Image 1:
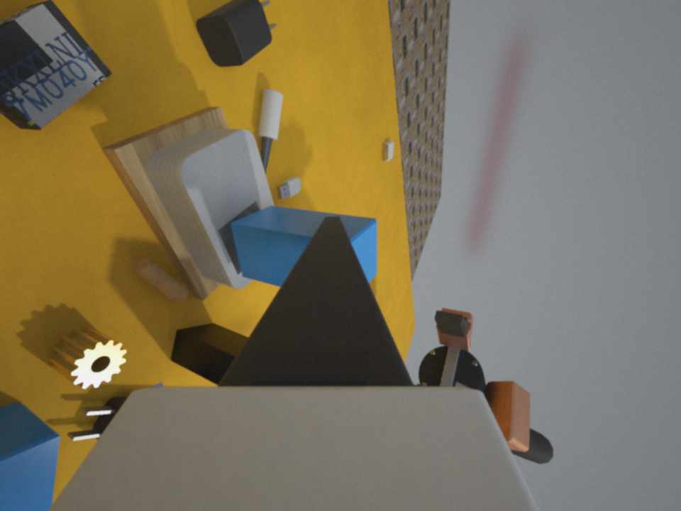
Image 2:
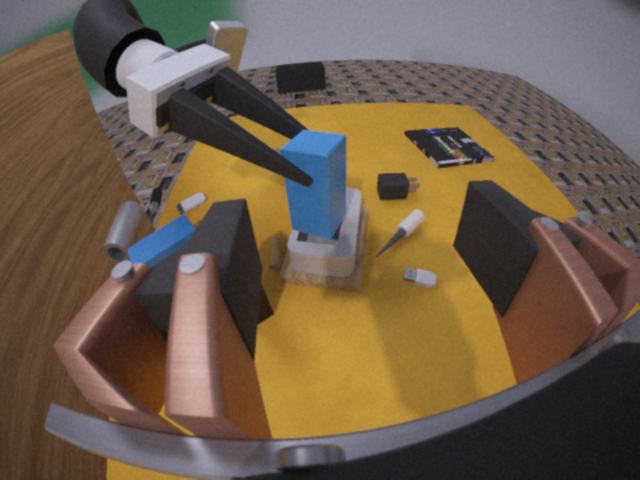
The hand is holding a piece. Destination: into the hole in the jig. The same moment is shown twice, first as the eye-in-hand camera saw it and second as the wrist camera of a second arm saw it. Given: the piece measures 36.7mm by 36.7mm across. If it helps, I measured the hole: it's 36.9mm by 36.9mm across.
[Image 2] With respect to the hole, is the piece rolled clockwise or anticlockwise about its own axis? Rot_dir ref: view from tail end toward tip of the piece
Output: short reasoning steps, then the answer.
Across its tip, its midline runs from (302, 217) to (337, 226)
Matched to the hole, that would run from (301, 220) to (338, 223)
So it's rolled about 13° clockwise
Final answer: Clockwise
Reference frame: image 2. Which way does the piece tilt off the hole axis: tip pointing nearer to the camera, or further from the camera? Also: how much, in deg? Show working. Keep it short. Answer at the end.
Tip at (319, 222)
50 mm back along its center line: (316, 174)
If it were straight, that would be at (316, 176)
The difference has a component of 2.1 px further from the camera
At about 0.73 px/mm, that's 2.1 / 0.73 = 2.9 mm
Its tail end leans asin(2.9 / 50) = 3° that way, so its tip points nearer to the camera
Final answer: Nearer, 3 degrees
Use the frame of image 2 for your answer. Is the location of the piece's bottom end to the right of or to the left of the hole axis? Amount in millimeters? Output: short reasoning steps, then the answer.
Tip at (319, 222), hole at (320, 228)
Gap along the axis ≈ 7.6 mm
Pushed straight in, it lands at (320, 228)
Its miss has a component of 0.0 px to the left
Scale that way ≈ 1.09 px/mm
Offset = 0.0 / 1.09 = 0.0 mm
Final answer: 0.0 mm
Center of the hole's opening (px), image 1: (247, 237)
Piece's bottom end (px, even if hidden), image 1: (255, 239)
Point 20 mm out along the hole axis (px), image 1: (270, 243)
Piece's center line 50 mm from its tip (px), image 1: (319, 252)
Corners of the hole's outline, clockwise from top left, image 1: (217, 230), (256, 200), (270, 243), (237, 275)
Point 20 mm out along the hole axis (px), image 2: (319, 212)
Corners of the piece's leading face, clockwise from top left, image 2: (310, 207), (344, 215), (330, 239), (294, 229)
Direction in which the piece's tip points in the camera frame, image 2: [0.04, 0.72, 0.70]
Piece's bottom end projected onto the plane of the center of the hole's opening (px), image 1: (247, 237)
